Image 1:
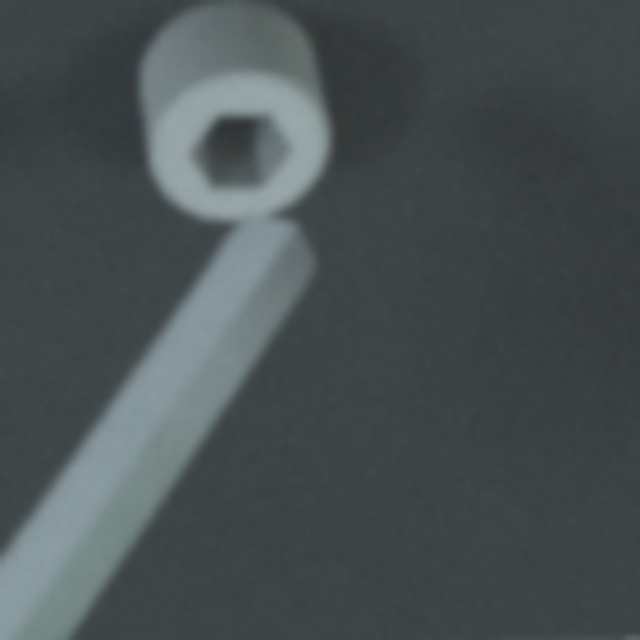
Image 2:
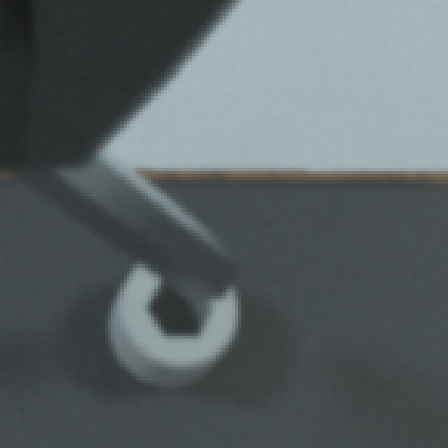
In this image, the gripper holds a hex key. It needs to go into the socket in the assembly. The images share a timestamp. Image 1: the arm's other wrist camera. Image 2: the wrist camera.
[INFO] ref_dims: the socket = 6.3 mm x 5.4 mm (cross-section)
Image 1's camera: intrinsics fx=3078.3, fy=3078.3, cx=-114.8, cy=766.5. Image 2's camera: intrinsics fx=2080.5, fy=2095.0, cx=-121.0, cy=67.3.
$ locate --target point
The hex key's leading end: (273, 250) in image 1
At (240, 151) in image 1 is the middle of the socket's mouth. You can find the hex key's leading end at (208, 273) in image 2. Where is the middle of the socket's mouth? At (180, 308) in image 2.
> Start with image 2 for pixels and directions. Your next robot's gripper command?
Swing the hex key's back end 29° to the right, pivoting on its tip. Shift the hex key 1 mm to the left. Then push it straight in.
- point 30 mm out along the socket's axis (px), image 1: (299, 488)
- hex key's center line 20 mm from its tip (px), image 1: (130, 456)
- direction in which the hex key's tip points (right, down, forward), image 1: [0.46, -0.65, 0.60]
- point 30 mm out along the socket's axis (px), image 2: (244, 209)
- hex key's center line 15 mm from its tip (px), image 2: (147, 227)
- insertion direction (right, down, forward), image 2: [-0.03, 0.36, 0.93]
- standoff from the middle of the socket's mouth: 10 mm
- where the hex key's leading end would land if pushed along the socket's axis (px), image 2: (188, 303)
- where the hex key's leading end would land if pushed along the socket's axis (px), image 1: (254, 145)
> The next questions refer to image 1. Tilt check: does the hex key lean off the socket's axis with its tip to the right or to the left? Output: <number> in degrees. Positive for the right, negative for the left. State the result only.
28
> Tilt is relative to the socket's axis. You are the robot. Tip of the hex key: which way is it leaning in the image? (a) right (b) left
a
